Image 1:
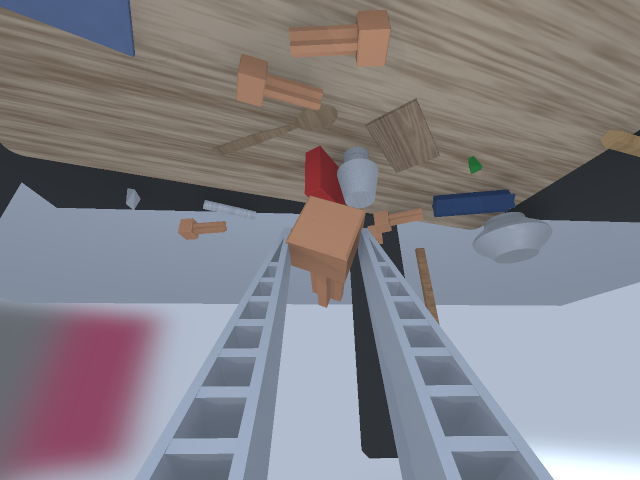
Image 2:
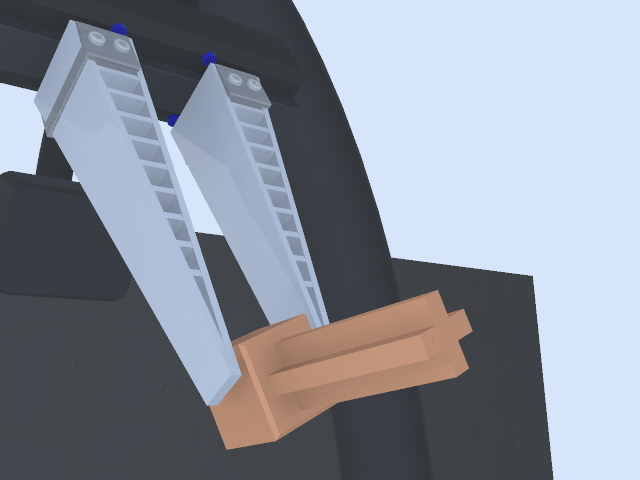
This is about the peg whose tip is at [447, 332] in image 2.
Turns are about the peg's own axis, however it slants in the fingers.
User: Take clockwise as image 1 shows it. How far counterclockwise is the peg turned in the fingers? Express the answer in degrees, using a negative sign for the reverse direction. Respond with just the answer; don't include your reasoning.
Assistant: -21
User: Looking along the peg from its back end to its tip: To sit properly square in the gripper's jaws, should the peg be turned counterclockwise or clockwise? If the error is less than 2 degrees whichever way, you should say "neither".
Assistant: counterclockwise
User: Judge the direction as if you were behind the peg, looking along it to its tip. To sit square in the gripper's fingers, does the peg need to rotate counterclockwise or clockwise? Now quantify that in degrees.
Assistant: counterclockwise, 21 degrees
